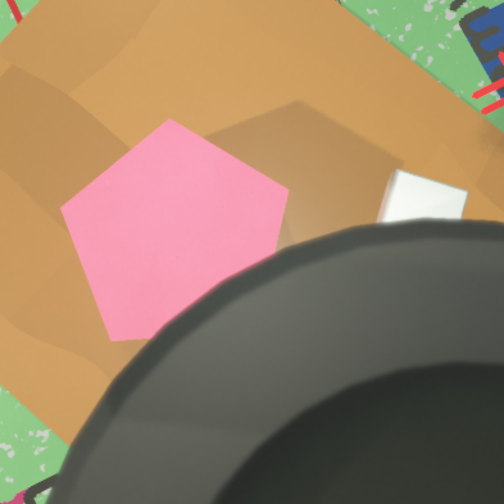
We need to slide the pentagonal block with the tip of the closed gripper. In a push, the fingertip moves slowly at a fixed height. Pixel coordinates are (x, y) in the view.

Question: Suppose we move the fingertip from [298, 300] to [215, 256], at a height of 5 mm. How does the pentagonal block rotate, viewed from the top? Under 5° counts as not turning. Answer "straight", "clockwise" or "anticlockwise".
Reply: straight
